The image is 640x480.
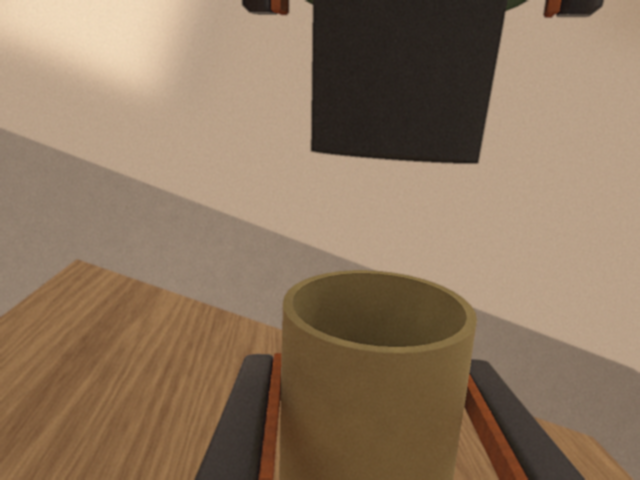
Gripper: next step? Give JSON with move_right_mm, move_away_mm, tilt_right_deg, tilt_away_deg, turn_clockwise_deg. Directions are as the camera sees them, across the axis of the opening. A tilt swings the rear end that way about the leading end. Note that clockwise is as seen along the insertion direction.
{"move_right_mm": -0.4, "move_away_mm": -3.1, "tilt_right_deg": -1, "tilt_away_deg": -10, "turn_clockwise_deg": 0}
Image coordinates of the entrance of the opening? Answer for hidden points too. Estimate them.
[378, 304]
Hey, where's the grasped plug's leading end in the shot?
[392, 157]
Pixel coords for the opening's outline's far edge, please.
[380, 273]
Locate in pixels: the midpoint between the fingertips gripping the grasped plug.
[406, 14]
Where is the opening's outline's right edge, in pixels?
[465, 312]
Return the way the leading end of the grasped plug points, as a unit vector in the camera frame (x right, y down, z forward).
[-0.08, 0.99, 0.14]
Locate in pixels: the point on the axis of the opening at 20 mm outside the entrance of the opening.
[387, 197]
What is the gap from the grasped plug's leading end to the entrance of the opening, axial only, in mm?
26.4 mm
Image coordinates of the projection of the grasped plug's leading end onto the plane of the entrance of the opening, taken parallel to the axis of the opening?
[380, 297]
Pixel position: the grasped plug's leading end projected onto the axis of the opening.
[390, 159]
